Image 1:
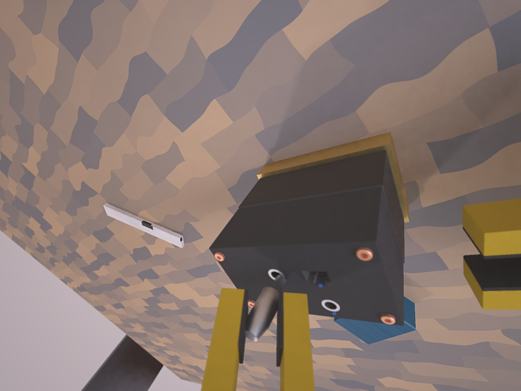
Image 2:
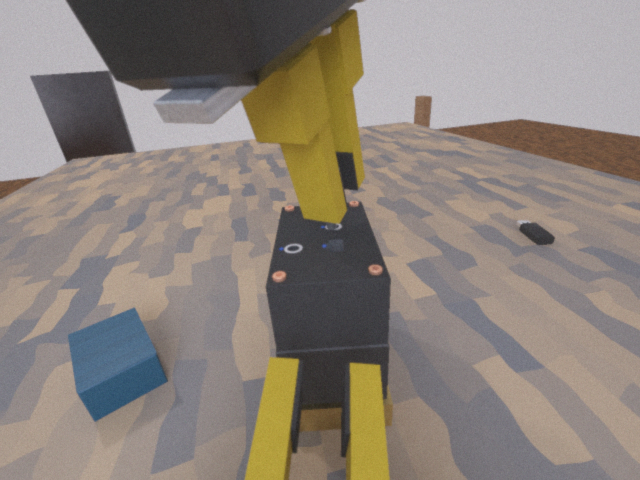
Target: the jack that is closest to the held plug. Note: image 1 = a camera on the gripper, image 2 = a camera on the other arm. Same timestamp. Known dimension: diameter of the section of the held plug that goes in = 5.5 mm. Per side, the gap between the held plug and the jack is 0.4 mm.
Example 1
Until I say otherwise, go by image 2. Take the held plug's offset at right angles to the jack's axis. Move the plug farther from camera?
Yes
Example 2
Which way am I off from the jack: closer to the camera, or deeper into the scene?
Closer to the camera.
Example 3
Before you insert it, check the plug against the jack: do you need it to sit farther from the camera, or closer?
Farther
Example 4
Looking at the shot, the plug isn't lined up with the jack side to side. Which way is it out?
Left
